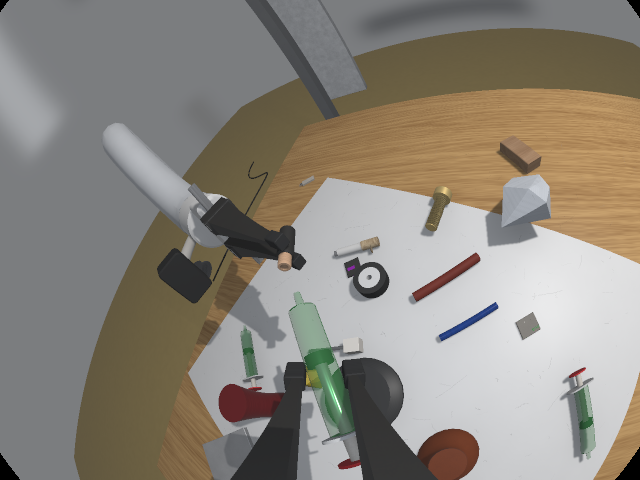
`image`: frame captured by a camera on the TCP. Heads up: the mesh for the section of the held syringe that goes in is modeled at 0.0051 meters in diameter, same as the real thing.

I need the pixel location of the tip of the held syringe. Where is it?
[296, 293]
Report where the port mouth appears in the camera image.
[284, 267]
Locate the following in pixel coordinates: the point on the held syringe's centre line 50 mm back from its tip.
[324, 373]
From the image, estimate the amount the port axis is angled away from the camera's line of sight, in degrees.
49 degrees
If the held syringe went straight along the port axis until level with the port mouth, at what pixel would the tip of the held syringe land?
[297, 266]
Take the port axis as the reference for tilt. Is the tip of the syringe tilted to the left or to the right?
The tip is tilted to the left.
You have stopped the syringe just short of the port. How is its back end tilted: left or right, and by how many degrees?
Right, 17°
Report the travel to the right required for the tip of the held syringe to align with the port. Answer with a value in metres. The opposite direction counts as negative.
-0.009
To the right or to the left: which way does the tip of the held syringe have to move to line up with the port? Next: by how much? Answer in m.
Left, 0.009 m
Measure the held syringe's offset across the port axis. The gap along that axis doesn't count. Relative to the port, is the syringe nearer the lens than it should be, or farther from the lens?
Nearer
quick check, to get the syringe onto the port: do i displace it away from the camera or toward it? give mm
away from the camera, 2 mm
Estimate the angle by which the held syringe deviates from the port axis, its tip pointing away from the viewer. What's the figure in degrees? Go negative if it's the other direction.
-3
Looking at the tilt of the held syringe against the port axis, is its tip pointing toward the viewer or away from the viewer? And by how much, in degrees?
Toward, 3 degrees
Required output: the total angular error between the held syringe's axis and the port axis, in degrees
17 degrees
